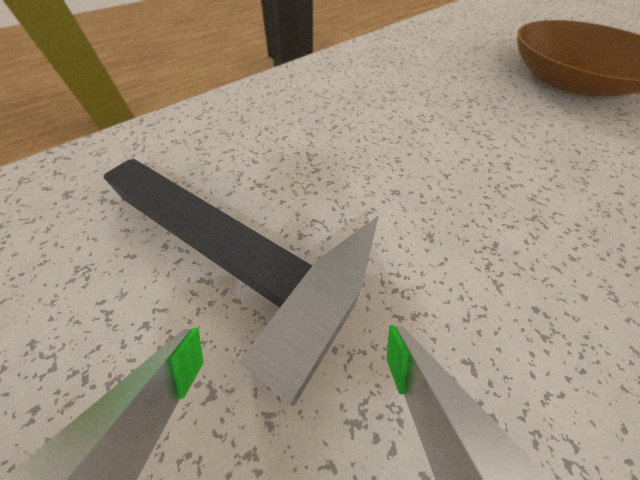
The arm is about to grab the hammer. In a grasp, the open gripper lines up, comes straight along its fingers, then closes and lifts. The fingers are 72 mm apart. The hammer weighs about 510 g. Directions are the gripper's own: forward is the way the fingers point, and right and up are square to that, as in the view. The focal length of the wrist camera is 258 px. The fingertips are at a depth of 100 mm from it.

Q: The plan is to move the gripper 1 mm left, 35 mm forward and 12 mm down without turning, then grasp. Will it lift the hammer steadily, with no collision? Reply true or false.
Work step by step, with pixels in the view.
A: Open fingertips: (229, 319) and (365, 317)
Their height above the table: 8 mm
Way in: clear.
The fingers overlap it by 40 mm from their tips.
Width at the pads: 46 mm
Once gripped, the pads press on it head-on.
Weight: about 510 g
Center of mass: (306, 299)
The pads can hold that.
Answer: true

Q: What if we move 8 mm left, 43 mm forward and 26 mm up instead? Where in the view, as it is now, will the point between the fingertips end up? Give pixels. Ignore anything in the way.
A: (283, 247)

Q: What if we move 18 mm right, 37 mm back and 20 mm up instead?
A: (361, 375)
